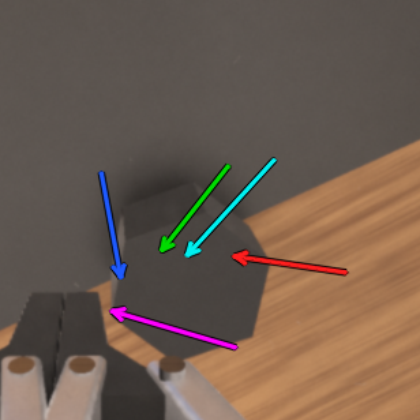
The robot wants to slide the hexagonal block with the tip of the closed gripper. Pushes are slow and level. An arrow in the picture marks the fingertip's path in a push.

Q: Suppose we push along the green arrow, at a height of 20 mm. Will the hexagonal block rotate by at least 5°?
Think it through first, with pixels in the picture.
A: The push goes from (228, 166) to (162, 250).
In the picture, it goes mostly down.
The center of mass is at (184, 268).
The push's line passes left of the center of mass.
Pushing down, left of the center of mass, turns it counterclockwise.
Answer: Yes
